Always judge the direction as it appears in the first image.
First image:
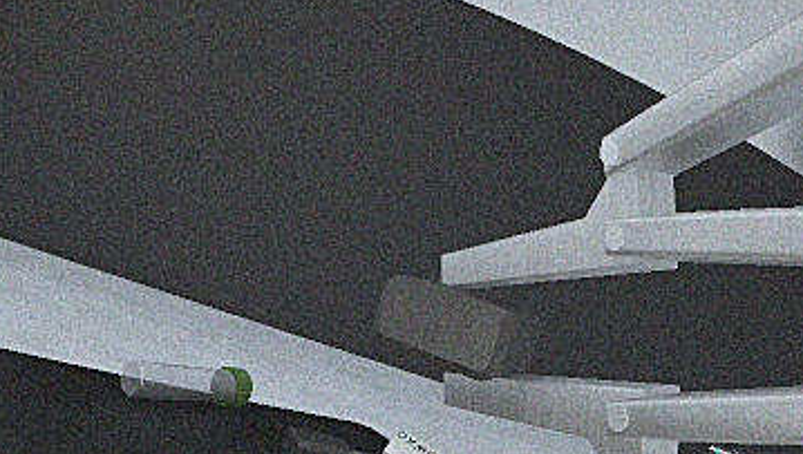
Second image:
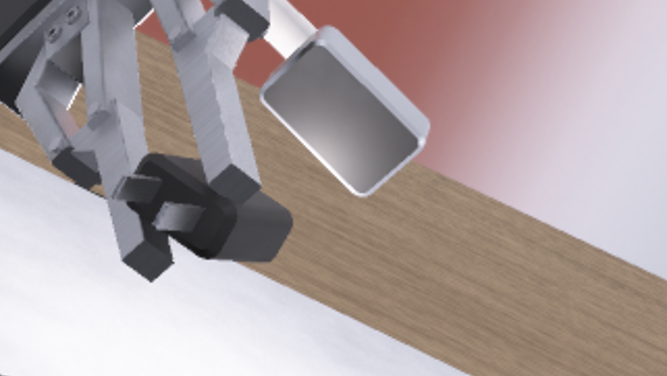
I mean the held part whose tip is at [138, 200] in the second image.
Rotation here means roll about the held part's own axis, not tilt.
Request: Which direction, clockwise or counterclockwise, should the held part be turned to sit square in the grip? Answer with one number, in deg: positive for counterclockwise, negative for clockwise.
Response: 19.8
